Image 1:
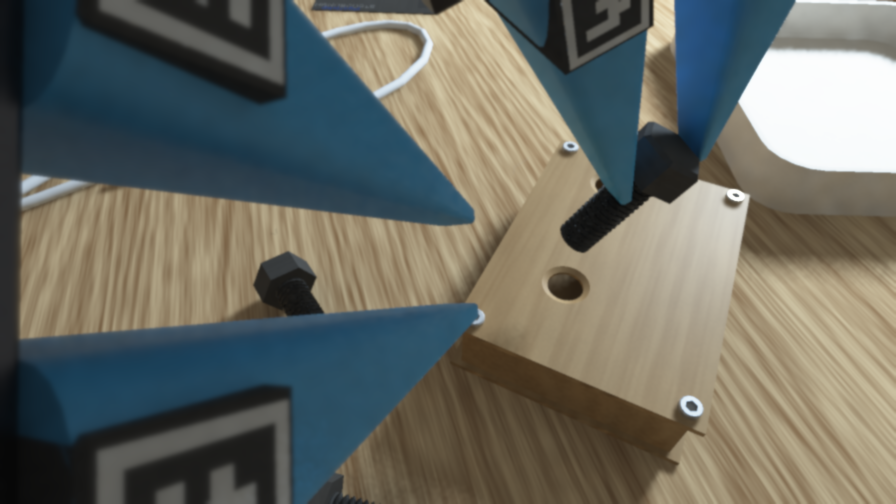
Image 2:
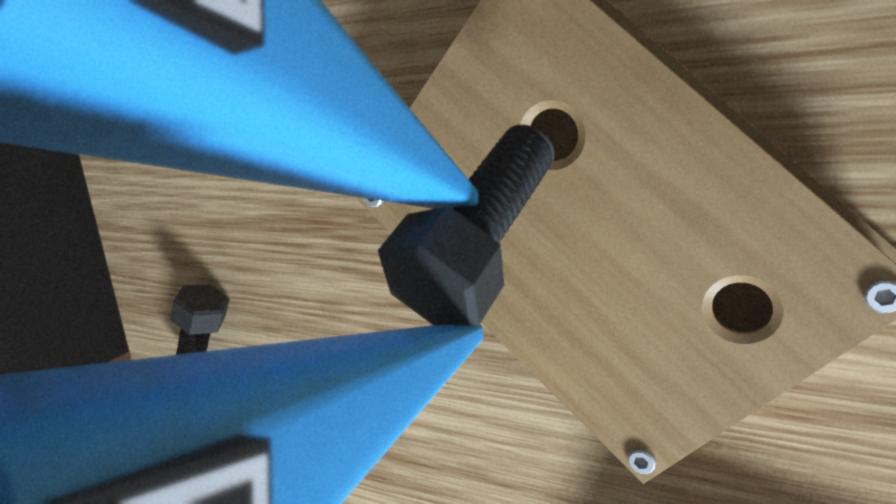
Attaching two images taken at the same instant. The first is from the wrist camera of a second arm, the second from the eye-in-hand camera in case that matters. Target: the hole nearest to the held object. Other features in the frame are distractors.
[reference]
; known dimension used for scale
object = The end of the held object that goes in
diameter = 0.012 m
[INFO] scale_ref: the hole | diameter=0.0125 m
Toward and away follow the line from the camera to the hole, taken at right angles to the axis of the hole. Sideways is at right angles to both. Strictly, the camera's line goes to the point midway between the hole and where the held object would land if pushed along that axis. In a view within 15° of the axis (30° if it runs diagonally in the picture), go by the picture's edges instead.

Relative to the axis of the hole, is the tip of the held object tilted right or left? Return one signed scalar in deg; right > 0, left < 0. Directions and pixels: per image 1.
-27

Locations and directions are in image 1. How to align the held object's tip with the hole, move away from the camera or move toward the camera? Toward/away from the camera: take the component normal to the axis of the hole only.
toward

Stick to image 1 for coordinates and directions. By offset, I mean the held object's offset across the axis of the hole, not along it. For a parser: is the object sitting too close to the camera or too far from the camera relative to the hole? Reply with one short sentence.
It is too far from the camera.
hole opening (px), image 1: x=565, y=284
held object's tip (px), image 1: x=573, y=238
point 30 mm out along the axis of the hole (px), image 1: x=583, y=223
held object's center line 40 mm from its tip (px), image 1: x=670, y=152
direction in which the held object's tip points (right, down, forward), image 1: [-0.50, 0.56, 0.66]
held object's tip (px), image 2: x=529, y=147
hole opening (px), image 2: x=551, y=135
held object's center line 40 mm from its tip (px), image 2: x=430, y=284
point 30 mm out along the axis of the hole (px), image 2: x=503, y=155
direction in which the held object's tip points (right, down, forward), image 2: [0.49, -0.68, 0.54]
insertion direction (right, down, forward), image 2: [0.45, -0.29, 0.84]
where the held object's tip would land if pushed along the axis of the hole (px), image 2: x=559, y=134
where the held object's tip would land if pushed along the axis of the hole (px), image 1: x=562, y=280

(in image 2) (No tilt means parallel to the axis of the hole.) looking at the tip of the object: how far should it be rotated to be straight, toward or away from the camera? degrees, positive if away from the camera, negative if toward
+19°

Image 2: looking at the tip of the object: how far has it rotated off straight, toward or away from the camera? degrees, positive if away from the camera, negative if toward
-19°
